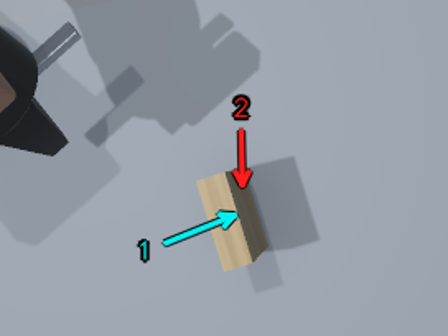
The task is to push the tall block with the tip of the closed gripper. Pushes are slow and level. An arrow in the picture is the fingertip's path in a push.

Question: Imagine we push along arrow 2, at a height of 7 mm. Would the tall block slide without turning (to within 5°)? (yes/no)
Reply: yes
